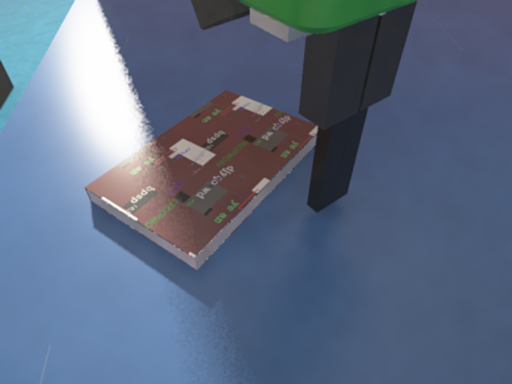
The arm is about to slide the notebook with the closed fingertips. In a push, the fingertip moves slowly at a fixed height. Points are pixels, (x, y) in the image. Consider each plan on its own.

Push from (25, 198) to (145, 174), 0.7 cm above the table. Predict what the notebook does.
It slides, and turns counterclockwise by about 10° (seen from above).

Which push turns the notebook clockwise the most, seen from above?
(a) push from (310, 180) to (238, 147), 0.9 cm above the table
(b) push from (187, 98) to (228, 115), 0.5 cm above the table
(b)

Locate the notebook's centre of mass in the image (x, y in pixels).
(214, 161)

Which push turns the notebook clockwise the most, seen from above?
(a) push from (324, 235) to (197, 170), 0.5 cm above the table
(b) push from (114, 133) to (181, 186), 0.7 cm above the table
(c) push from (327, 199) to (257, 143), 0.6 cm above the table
(a)

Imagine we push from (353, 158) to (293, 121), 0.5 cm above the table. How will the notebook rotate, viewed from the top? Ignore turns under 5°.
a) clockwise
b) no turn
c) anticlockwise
c

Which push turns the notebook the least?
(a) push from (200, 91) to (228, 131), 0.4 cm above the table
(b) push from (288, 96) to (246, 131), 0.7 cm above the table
(b)

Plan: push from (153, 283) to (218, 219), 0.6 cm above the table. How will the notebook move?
It slides, and turns counterclockwise by about 15° (seen from above).
